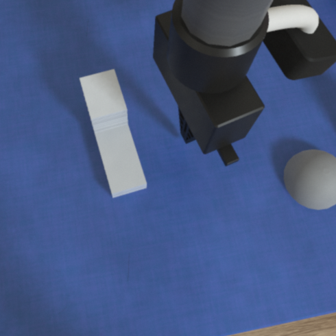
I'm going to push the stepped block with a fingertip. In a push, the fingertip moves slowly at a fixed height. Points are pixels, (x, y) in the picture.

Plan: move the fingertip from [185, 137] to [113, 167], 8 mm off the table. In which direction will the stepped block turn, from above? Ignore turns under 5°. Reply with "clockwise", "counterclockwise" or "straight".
clockwise

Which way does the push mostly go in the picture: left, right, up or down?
left
